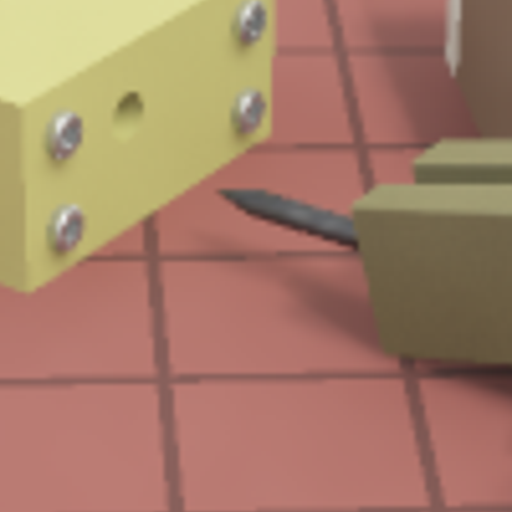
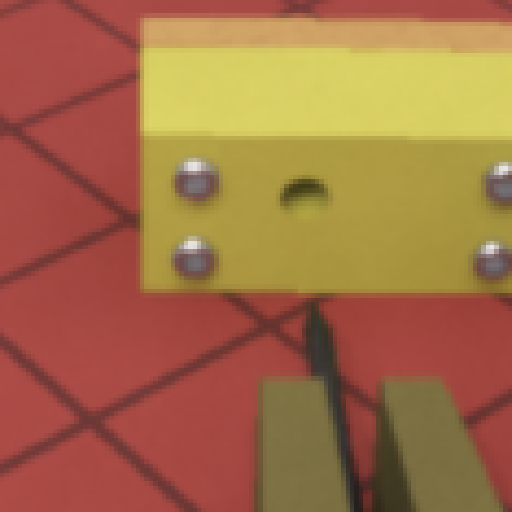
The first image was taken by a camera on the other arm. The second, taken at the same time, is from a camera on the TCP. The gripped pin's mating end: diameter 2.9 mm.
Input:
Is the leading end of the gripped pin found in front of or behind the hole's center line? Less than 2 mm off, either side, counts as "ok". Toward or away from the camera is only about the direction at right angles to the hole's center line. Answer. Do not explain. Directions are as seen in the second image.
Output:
Behind
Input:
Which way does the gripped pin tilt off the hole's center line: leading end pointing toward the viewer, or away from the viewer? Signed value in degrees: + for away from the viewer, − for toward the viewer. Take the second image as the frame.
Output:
-0.4
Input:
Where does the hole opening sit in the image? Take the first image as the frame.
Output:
(127, 116)
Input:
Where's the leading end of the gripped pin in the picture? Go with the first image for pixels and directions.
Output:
(217, 190)
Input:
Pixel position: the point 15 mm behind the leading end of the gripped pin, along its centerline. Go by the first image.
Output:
(347, 231)
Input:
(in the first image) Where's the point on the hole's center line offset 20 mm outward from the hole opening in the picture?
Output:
(294, 173)
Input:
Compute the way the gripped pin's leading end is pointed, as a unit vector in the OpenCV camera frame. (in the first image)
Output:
[-0.87, -0.32, 0.37]
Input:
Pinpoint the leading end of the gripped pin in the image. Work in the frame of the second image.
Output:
(312, 302)
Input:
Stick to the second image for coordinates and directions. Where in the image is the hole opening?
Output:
(305, 198)
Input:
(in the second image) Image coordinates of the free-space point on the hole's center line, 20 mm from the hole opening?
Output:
(319, 323)
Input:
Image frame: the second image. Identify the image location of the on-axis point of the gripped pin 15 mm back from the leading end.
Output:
(329, 403)
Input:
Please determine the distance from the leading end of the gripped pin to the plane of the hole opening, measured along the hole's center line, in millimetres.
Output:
10.8 mm
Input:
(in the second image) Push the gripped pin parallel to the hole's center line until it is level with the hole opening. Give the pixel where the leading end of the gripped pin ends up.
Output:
(304, 236)
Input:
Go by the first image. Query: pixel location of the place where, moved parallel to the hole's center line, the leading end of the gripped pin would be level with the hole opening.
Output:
(129, 160)
